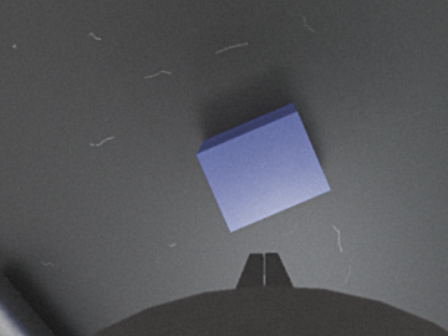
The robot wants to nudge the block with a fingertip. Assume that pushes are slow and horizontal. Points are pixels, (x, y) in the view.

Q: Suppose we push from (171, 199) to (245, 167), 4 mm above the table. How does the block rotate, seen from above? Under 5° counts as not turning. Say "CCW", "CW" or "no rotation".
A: no rotation

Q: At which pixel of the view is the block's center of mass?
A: (263, 164)
